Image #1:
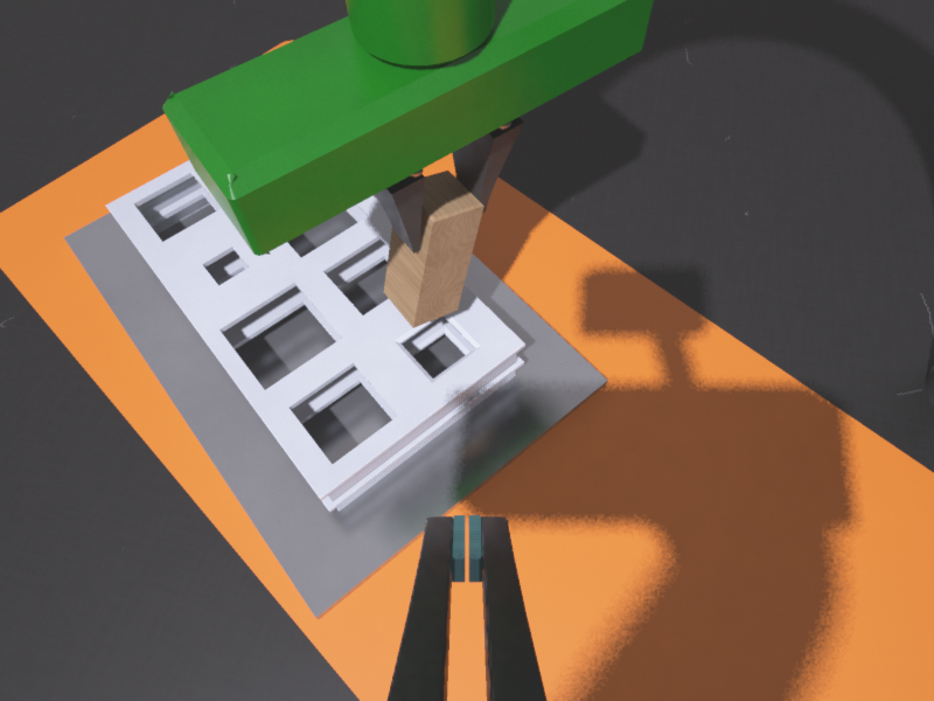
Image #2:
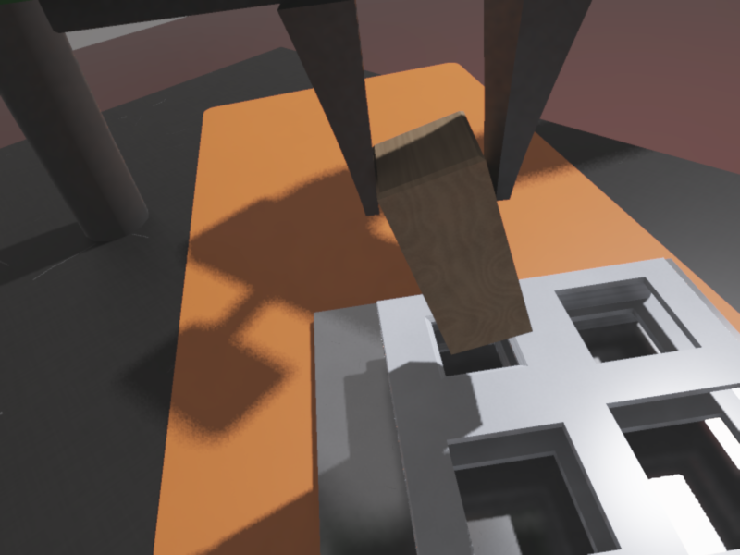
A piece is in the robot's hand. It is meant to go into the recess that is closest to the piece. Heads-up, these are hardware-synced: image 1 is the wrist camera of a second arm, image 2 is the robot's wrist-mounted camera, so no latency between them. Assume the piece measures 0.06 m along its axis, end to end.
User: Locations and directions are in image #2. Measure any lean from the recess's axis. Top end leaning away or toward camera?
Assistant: toward
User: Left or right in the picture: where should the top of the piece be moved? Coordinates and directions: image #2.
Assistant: Right
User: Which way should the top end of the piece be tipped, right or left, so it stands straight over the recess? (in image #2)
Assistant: It should be tipped right.
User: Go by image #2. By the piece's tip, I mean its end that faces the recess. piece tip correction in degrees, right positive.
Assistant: -16
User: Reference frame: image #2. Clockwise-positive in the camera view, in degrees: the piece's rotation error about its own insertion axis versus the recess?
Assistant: 4°
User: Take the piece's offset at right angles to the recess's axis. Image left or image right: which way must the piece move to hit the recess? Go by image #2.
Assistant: Image left
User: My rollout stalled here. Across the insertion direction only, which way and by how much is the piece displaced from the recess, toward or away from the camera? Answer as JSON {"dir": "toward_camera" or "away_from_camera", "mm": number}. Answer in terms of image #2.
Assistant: {"dir": "toward_camera", "mm": 10}
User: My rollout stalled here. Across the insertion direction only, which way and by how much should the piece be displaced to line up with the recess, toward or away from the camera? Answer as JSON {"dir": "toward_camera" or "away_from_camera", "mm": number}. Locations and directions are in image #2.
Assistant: {"dir": "away_from_camera", "mm": 10}
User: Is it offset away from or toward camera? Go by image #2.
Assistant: Toward
